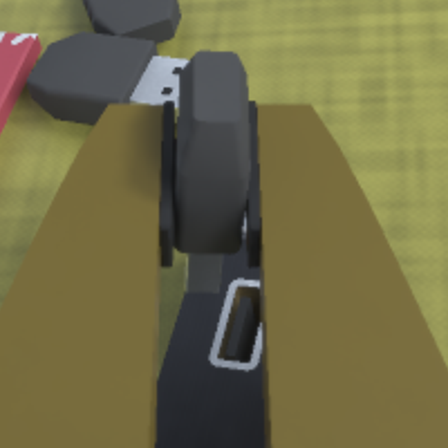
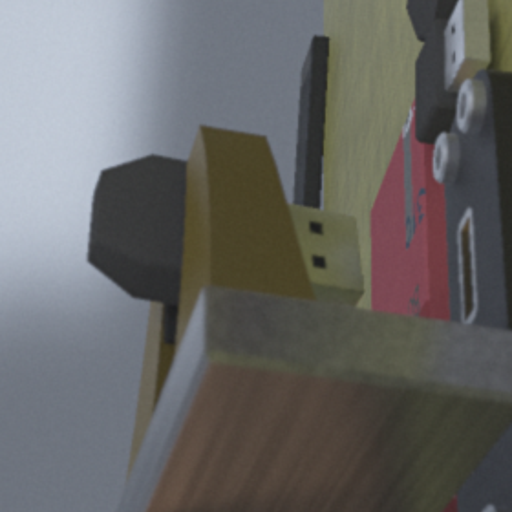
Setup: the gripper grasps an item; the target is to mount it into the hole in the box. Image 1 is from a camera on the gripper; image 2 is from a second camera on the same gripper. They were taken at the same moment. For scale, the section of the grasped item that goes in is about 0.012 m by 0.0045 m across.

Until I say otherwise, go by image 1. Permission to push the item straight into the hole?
Not yet. Tilt the item's back end 11° left and 6° away from the camera, pivoting on its tip. Roll it 14° clockwise, as seen from its back end. Shift the item 3 mm right and 3 mm towards the camera. Then guide it straight in.
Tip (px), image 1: (202, 254)
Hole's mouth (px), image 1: (243, 323)
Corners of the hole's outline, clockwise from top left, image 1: (237, 284), (269, 288), (250, 363), (216, 359)
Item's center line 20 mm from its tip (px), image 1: (210, 159)
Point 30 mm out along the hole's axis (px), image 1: (210, 179)
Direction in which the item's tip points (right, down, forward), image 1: [-0.05, 0.73, 0.68]
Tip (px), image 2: (354, 263)
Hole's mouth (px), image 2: (467, 268)
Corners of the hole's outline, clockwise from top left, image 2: (469, 214), (474, 308), (464, 323), (460, 231)
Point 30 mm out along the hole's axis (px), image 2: (222, 244)
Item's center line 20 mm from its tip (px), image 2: (200, 234)
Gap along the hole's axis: 13 mm
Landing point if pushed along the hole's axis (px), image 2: (458, 273)
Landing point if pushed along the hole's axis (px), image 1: (217, 313)
